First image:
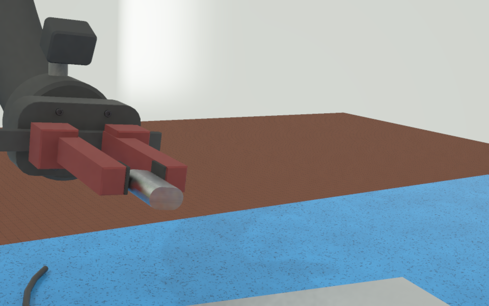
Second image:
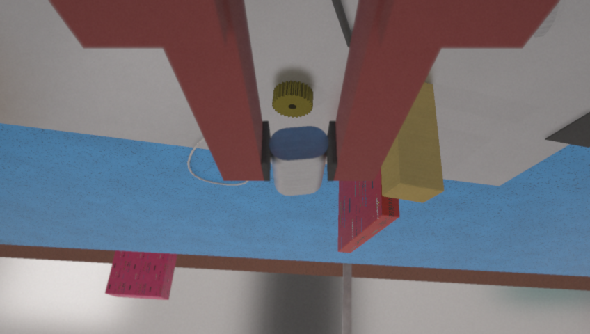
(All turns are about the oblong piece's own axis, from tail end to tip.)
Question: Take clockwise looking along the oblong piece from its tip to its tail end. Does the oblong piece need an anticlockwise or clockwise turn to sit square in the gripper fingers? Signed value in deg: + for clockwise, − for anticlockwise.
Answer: -5
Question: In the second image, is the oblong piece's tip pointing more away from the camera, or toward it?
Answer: away
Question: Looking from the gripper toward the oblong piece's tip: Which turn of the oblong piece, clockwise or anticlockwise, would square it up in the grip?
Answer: clockwise
